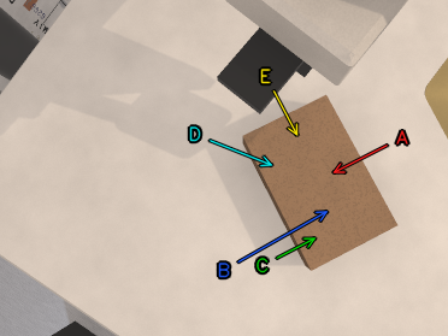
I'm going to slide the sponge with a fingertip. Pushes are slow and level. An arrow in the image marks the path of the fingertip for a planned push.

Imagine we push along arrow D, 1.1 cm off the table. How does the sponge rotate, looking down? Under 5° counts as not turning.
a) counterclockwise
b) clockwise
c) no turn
b
